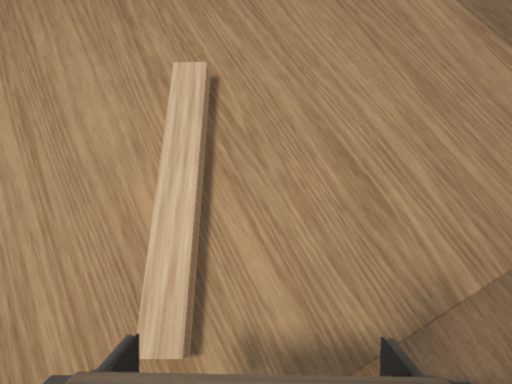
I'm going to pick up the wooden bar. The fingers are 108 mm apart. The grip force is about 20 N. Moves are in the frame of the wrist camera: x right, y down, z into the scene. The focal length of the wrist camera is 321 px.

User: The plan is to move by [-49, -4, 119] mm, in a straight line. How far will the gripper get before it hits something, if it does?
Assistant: All the way
